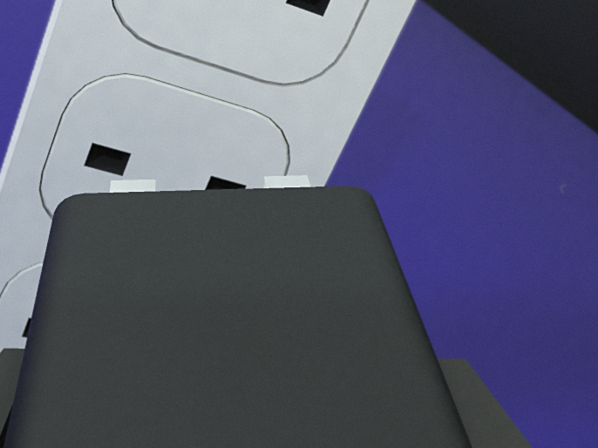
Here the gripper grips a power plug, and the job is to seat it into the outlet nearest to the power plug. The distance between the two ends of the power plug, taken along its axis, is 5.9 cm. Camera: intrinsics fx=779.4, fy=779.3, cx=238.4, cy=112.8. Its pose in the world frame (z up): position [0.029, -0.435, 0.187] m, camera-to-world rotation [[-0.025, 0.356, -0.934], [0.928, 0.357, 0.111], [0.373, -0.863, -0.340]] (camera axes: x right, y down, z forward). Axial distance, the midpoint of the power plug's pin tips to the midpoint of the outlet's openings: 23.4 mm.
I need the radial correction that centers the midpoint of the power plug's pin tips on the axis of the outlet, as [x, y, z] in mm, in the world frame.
[0.1, -0.5, -11.9]
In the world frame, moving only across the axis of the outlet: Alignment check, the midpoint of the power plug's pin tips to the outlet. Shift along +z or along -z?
-z
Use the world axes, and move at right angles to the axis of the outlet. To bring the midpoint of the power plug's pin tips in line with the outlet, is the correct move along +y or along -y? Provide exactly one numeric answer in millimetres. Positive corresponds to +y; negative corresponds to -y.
-0.5
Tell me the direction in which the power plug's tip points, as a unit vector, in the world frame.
[-0.98, -0.15, 0.10]
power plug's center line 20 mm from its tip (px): (217, 279)
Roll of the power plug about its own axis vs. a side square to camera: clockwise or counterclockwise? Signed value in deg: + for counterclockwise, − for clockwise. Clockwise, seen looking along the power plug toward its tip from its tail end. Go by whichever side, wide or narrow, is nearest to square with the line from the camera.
-4.0
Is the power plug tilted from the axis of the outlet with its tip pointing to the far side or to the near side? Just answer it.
near side
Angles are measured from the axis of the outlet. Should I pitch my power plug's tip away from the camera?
Yes.
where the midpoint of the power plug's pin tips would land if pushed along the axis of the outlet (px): (193, 119)
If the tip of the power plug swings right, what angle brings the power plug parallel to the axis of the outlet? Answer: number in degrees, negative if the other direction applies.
-5.0
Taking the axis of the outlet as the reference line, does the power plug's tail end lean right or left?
left
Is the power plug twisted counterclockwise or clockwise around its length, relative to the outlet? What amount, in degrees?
counterclockwise, 21.5°
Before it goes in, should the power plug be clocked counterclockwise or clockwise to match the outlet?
clockwise
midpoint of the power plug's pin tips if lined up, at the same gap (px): (178, 251)
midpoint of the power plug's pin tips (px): (209, 187)
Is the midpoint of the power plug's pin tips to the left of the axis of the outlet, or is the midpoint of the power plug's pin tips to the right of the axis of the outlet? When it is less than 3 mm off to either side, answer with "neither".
right
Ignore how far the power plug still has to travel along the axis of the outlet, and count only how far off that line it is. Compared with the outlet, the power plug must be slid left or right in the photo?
Left
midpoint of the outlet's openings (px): (167, 175)
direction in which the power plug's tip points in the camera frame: [-0.08, -0.49, 0.87]
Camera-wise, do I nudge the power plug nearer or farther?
farther
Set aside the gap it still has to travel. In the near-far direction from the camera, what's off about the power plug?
It's too near the camera.
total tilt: 6.1°
